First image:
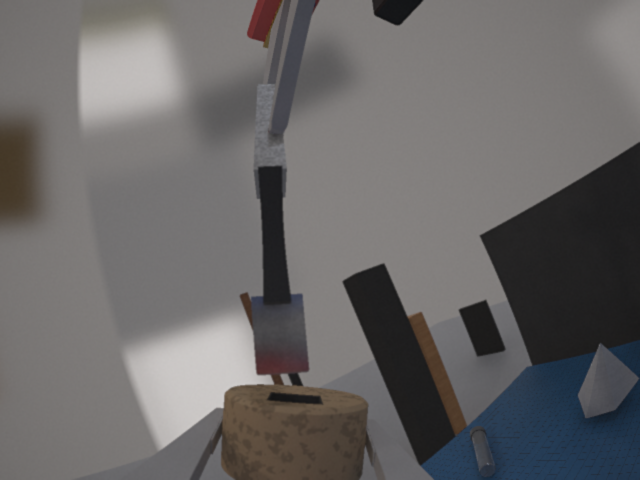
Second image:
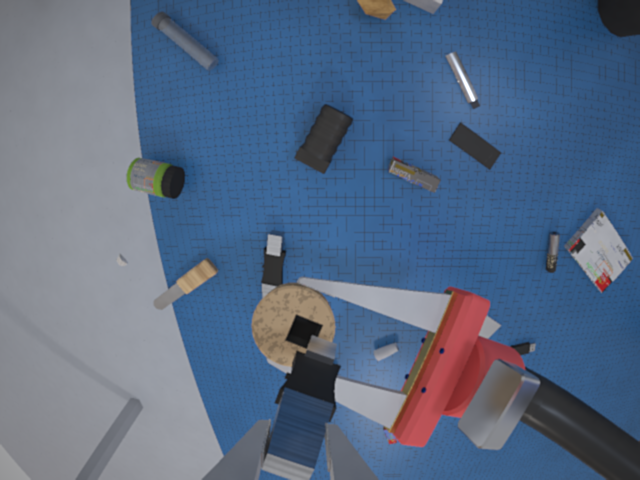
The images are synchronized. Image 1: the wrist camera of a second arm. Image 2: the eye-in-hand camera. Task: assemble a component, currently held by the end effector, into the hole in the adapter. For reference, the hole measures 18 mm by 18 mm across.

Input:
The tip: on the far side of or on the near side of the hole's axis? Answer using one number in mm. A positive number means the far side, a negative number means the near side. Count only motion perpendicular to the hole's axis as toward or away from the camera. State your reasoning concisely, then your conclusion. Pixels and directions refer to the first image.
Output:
The first image: tip at (282, 373), hole at (295, 398)
The second image: tip at (320, 350), hole at (304, 332)
Let g be the gap along the axis, d the offset away from the first image's camera, and s the offset to the right in the first image
s ≈ -4.8 mm
In the first image it looks 7.7 mm out along the axis: 0.98 g + 0.17 d = 7.7
In the second image it looks 10.6 mm across the axis (right is positive): -0.95 d + 0.3 s = 10.6
Solving: g = 10.1 mm, d = -12.7 mm
Final answer: -12.7

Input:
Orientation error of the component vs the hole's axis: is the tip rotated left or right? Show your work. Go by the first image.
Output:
Tip at (282, 373)
50 mm back along its center line: (272, 228)
If it were straight, that would be at (295, 224)
The difference has a component of 22.7 px left
At about 2.87 px/mm, that's 22.7 / 2.87 = 7.9 mm
Its rear end leans asin(7.9 / 50) = 9° that way, so its tip points right
Final answer: Right

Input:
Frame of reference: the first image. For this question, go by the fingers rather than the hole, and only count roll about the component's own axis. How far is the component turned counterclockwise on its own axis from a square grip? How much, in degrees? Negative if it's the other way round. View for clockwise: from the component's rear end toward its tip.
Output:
-15

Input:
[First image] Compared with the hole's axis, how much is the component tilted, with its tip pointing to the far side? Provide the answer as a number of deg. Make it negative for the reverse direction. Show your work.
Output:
If it were straight, the component would be seen about 84° from end-on
It's seen about 89° from end-on
Its rear end leans 89 - 84 = 5° to the far side, so its tip points to the near side
Final answer: -5

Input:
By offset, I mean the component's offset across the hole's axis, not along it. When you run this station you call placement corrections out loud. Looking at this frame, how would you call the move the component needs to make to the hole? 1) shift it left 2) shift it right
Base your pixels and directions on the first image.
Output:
2

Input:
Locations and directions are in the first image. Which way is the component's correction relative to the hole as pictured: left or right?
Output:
Right

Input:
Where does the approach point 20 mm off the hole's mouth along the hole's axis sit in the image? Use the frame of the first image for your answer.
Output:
(299, 343)

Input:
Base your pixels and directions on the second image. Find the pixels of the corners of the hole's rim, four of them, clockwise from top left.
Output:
(296, 314), (322, 325), (311, 350), (285, 340)

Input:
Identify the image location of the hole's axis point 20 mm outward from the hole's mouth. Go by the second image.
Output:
(303, 340)

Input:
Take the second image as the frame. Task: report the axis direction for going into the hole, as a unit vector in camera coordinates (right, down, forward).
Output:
[-0.03, 0.04, 1.00]

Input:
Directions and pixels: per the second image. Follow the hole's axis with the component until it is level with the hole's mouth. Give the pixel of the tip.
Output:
(319, 346)

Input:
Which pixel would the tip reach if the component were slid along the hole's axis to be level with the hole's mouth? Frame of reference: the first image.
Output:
(280, 403)

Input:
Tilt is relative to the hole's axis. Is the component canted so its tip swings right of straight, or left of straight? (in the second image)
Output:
Right
